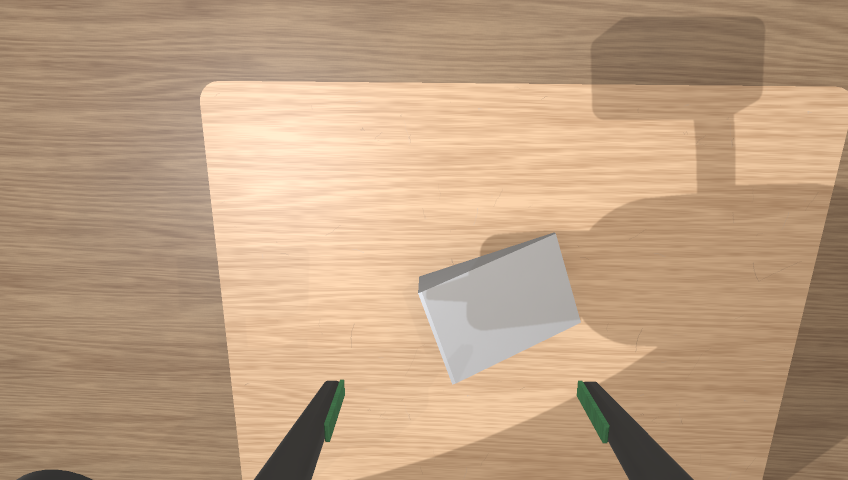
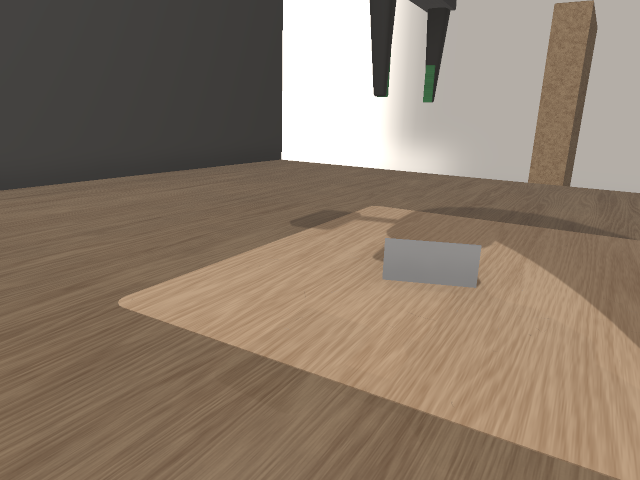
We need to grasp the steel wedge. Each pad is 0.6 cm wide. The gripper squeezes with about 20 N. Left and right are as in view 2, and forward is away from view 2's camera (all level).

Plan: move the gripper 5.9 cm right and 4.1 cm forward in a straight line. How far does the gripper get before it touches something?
All the way
